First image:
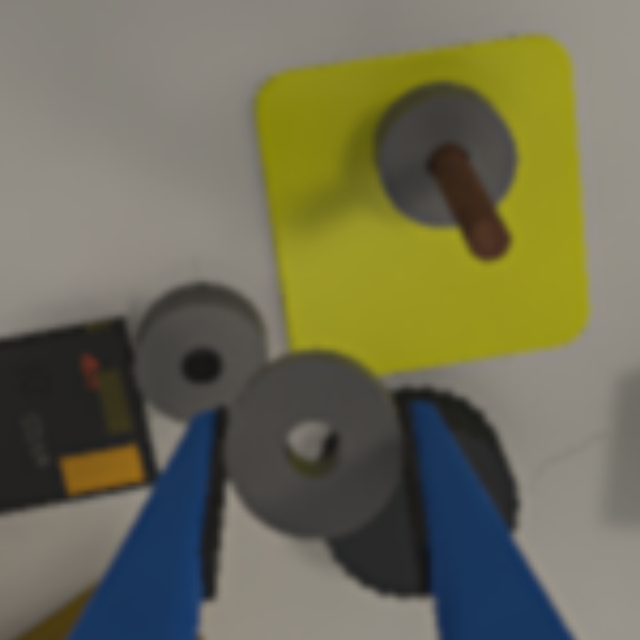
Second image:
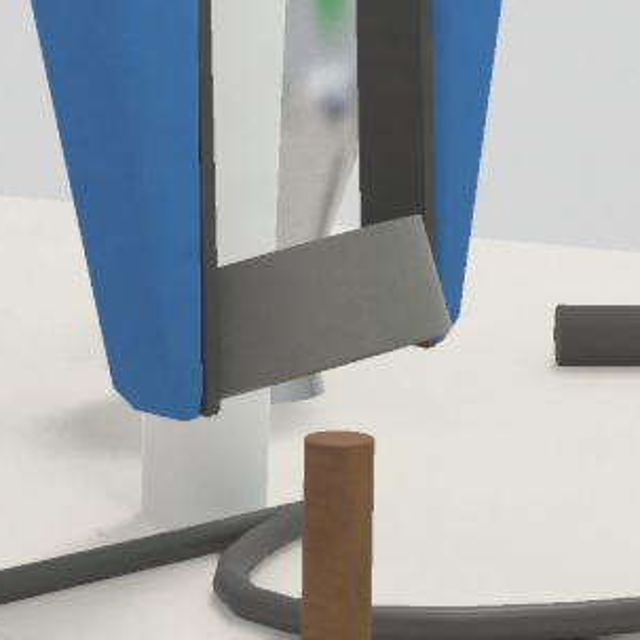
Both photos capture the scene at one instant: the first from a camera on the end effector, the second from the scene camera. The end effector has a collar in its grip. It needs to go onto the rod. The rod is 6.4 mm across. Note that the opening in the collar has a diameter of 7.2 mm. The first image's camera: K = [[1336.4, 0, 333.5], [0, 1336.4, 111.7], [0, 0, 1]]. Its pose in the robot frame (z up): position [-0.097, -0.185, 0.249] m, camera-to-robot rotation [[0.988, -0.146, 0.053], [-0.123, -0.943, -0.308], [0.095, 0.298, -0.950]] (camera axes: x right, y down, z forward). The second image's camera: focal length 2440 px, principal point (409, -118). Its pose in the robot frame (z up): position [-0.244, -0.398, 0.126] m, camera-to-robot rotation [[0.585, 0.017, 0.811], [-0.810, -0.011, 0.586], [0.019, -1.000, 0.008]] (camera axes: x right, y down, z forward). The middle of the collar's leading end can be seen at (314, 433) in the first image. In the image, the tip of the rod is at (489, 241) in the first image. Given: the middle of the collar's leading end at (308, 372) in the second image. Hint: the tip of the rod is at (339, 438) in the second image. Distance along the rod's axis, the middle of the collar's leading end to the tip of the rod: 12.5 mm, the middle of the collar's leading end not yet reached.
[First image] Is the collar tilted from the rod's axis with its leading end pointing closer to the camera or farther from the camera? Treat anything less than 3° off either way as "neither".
farther

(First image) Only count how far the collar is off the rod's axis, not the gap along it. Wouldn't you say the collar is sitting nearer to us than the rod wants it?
No

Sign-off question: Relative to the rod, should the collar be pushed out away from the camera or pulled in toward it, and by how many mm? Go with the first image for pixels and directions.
In toward the camera, 13.5 mm
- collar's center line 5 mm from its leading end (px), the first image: (314, 442)
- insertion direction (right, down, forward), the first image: [-0.09, -0.30, 0.95]
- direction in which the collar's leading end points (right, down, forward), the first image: [-0.01, 0.01, 1.00]
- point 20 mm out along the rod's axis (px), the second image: (343, 218)
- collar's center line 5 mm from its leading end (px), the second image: (291, 308)
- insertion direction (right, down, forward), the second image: [-0.02, 1.00, -0.01]
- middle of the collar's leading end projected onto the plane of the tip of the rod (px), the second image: (305, 535)
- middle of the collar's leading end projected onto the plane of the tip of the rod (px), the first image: (307, 388)
